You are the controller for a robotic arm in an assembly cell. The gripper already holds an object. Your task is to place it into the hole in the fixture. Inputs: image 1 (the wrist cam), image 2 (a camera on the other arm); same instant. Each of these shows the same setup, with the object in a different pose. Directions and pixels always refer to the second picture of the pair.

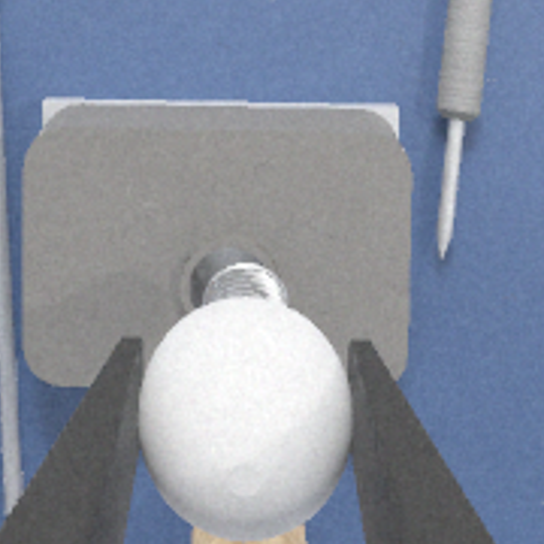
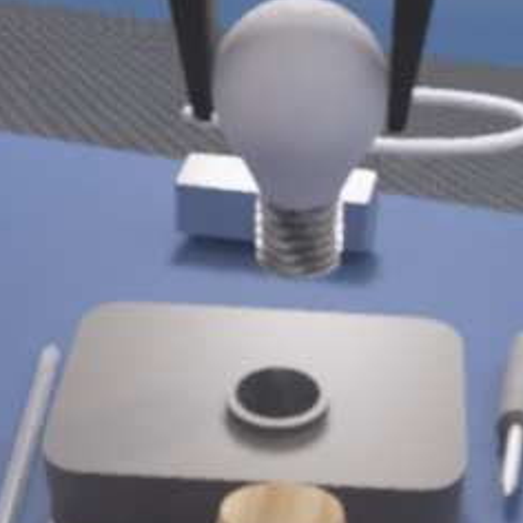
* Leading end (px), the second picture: (298, 259)

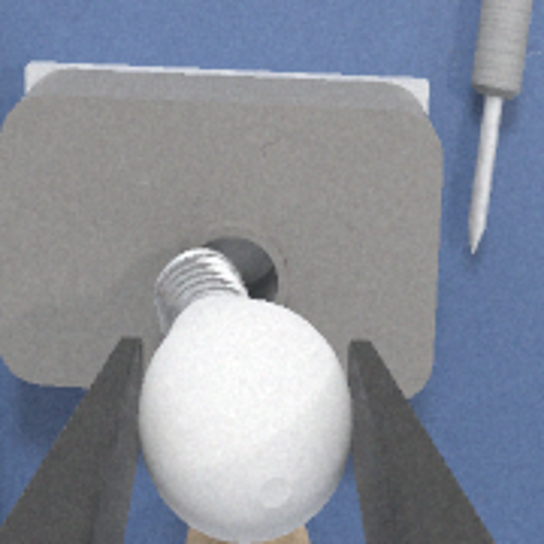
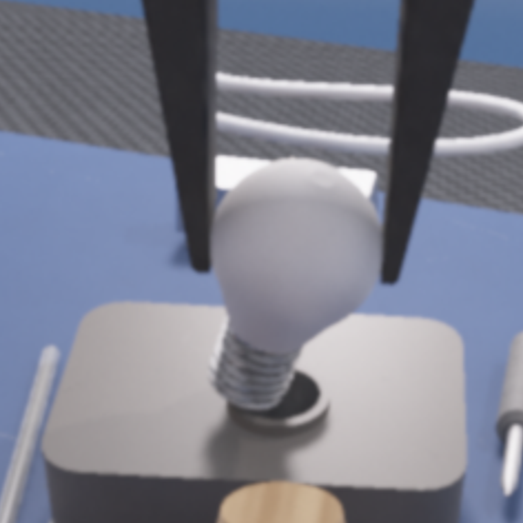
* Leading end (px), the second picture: (246, 382)
